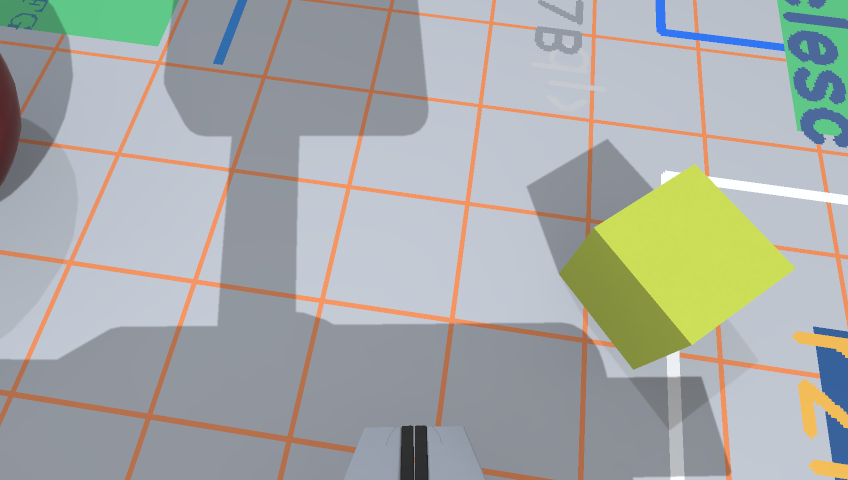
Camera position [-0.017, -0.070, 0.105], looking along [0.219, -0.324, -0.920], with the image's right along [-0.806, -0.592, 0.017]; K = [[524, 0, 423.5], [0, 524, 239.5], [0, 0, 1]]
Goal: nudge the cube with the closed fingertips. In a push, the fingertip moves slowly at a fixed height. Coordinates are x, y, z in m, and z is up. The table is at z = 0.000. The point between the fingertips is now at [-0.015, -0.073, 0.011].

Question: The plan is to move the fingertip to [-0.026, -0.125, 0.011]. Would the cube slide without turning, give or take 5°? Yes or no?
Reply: No

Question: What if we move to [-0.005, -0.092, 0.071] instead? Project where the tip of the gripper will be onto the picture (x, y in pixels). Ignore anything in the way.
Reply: [457, 123]
